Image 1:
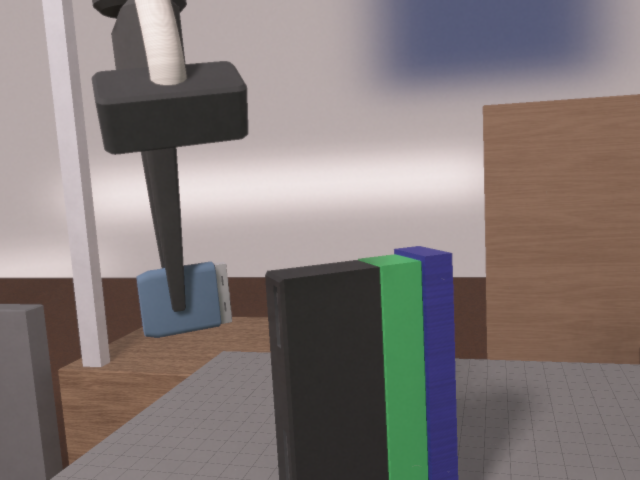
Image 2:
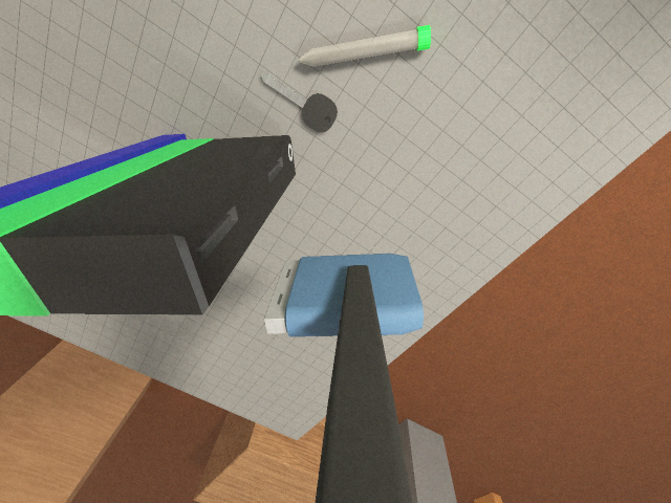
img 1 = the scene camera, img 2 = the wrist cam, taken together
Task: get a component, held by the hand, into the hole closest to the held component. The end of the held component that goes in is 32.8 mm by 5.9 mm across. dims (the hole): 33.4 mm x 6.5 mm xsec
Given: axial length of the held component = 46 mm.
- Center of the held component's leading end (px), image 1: (228, 291)
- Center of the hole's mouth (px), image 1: (277, 316)
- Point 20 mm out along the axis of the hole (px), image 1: (240, 322)
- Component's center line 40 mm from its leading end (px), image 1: (152, 304)
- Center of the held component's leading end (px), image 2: (277, 292)
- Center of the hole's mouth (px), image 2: (219, 231)
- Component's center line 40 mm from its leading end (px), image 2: (395, 289)
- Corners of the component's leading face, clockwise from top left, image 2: (285, 260), (287, 273), (266, 334), (263, 319)
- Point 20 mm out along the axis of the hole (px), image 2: (274, 229)
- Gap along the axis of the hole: 0.0216 m
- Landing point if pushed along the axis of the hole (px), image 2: (217, 292)
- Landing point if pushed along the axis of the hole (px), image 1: (266, 286)
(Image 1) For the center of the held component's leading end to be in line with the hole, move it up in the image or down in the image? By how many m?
Down, 0.0170 m
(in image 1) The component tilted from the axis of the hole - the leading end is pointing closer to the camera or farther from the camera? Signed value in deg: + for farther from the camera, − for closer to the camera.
0
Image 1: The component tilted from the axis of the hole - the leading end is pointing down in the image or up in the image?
Up
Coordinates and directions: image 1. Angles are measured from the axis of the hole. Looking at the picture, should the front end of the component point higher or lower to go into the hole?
lower
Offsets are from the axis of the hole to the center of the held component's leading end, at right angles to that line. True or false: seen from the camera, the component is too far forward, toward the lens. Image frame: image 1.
False
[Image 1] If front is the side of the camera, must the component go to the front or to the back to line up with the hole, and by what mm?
To the front, 13.8 mm.
